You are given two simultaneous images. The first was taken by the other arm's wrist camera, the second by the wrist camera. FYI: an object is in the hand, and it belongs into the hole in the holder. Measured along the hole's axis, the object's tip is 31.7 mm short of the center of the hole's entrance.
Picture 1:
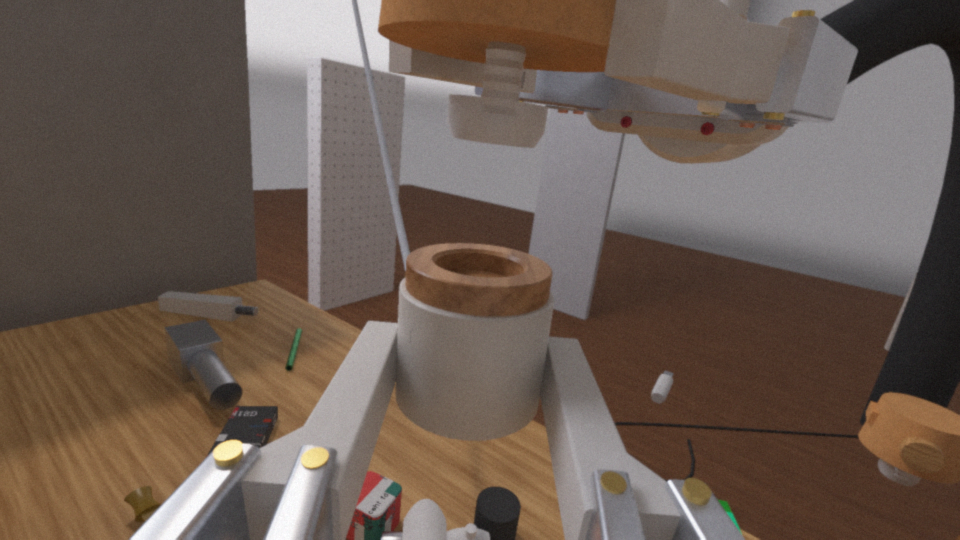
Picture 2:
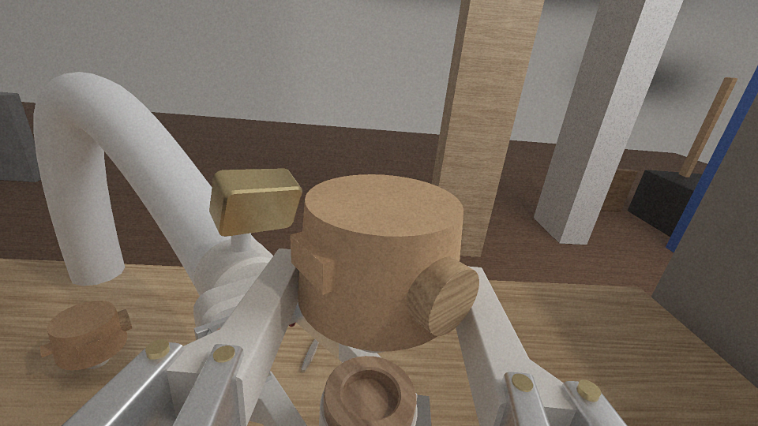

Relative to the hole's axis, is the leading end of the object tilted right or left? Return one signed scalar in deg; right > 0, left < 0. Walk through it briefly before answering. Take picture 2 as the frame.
Leading end at (374, 332)
50 mm back along its center line: (382, 219)
If it were straight, that would be at (388, 219)
The difference has a component of 5.9 px left
At about 2.97 px/mm, that's 5.9 / 2.97 = 2.0 mm
Its back end leans asin(2.0 / 50) = 2° that way, so its leading end points right
Answer: +2

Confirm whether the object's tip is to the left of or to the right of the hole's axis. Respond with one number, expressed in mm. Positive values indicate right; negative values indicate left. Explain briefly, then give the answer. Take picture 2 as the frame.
Leading end at (374, 332), hole at (370, 391)
Gap along the axis ≈ 31.7 mm
Pushed straight in, it lands at (366, 388)
Its miss has a component of 4.3 px left
Scale that way ≈ 2.32 px/mm
Offset = 4.3 / 2.32 = 1.9 mm
Answer: -1.9

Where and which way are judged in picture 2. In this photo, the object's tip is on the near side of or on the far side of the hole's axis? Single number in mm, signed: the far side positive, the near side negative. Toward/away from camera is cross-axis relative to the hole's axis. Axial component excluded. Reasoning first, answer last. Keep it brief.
Picture 2: leading end at (374, 332), hole at (370, 391)
Picture 1: leading end at (493, 142), hole at (479, 261)
Let g be the gap along the axis, d the offset away from picture 2's camera, and s the offset to the right in picture 2
s ≈ -1.9 mm
In picture 2 it looks 20.7 mm out along the axis: 0.62 g + 0.78 d + 0.01 s = 20.7
In picture 1 it looks 29.8 mm out along the axis: 0.96 g - 0.21 d + 0.19 s = 29.8
Solving: g = 31.7 mm, d = 1.4 mm
Answer: +1.4

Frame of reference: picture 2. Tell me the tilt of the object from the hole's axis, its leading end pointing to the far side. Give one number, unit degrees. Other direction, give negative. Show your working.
If it were straight, the object would be seen about 47° from end-on
It's seen about 47° from end-on
Its back end leans 47 - 47 = 0°
Answer: 0
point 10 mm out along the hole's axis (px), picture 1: (483, 225)
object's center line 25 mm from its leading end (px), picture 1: (507, 29)
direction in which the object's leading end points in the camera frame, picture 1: [-0.12, 0.94, 0.32]
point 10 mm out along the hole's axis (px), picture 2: (373, 375)
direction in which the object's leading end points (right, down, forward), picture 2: [-0.07, 0.91, 0.41]
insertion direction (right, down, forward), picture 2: [-0.11, 0.91, 0.41]
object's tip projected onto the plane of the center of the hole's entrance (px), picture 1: (481, 264)
